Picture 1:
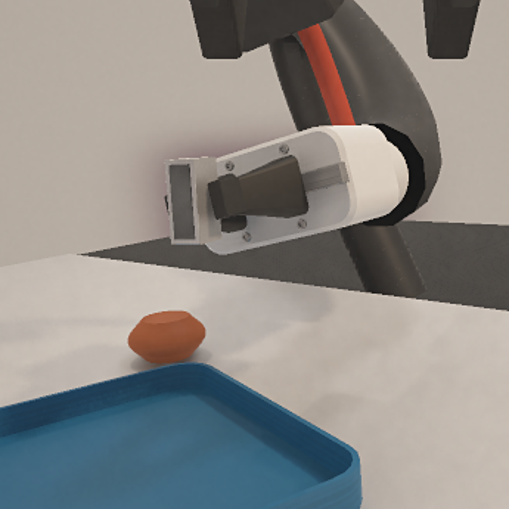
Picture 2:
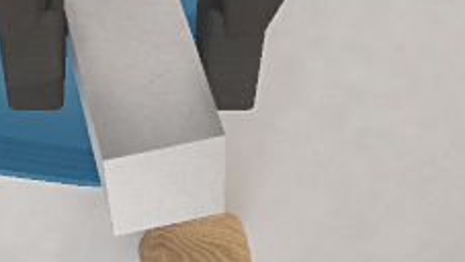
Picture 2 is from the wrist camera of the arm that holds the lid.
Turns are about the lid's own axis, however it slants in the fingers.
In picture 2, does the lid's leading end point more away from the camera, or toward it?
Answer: Away
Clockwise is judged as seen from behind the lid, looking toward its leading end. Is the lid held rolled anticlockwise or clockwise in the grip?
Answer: Anticlockwise
